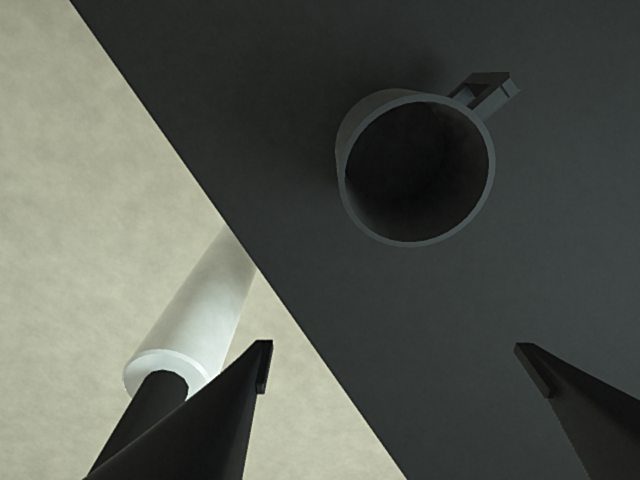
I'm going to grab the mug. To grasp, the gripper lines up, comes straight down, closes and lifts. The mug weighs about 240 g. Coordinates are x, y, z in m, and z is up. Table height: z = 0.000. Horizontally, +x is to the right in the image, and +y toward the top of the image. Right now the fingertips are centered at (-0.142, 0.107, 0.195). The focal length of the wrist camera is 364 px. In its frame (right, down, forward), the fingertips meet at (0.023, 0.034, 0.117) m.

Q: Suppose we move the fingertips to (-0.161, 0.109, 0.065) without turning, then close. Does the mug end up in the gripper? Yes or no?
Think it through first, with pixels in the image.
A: Open fingertips: (270, 206) and (390, 207)
Their height above the table: 0.065 m
Way in: clear.
The fingers overlap it by 0.022 m from their tips.
Width at the pads: 0.004 m
Once gripped, the pads press on it about 5° from head-on.
Weight: about 240 g
Center of mass: (406, 152), 0.047 m horizontally from the middle of where it's gripped
The pads can hold that.
Answer: Yes

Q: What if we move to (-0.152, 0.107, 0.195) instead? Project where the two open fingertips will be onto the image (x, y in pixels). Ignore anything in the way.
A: (243, 343) and (483, 346)

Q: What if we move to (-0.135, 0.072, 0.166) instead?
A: (301, 362) and (480, 365)

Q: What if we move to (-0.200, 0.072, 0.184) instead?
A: (134, 394) and (331, 397)
